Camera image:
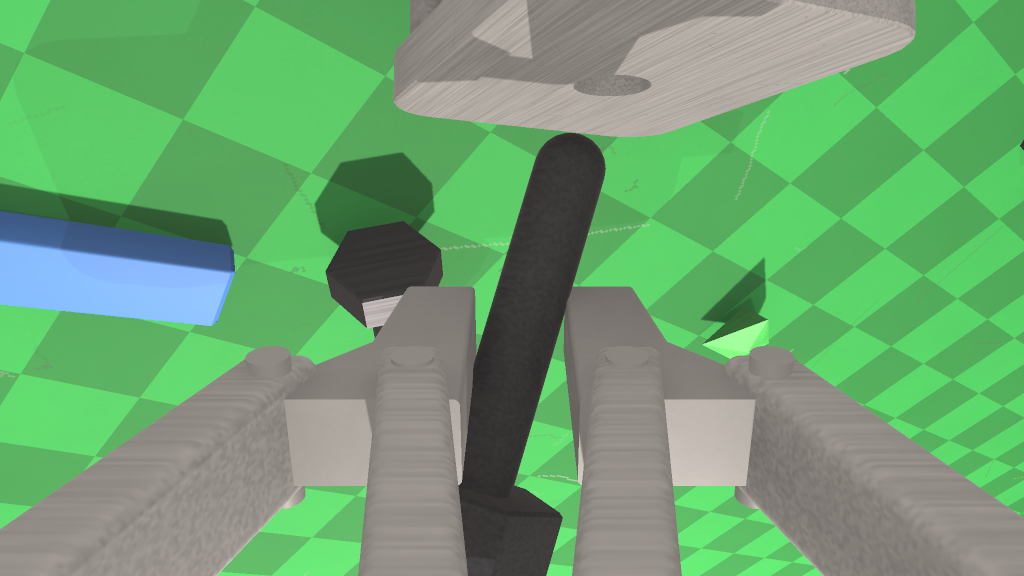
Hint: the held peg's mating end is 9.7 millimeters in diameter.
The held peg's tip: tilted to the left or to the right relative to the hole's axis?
Right

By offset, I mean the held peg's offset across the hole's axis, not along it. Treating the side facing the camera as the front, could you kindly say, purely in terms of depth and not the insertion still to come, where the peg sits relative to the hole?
In front of it

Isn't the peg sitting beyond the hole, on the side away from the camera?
No

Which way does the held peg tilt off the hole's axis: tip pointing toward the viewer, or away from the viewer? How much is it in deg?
Away, 4°

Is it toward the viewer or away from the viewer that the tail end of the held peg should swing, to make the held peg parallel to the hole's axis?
Away

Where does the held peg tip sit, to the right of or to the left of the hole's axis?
Left

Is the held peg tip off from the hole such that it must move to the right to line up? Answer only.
Yes

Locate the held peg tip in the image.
[579, 135]

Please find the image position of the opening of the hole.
[612, 86]

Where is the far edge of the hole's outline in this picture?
[611, 96]

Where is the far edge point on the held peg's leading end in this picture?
[579, 137]

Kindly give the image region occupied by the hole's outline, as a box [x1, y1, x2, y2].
[573, 74, 651, 96]

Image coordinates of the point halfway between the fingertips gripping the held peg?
[519, 321]

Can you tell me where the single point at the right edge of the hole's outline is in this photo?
[651, 85]

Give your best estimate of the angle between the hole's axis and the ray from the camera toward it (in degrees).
74°

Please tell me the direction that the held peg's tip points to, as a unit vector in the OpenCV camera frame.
[0.29, -0.96, 0.08]

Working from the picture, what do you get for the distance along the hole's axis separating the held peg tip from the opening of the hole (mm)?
8.0 mm

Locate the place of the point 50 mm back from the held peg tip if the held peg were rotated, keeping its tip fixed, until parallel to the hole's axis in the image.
[578, 508]

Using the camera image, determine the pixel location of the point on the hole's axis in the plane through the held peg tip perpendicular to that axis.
[612, 142]

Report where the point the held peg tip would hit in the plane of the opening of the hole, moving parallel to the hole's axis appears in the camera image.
[579, 77]
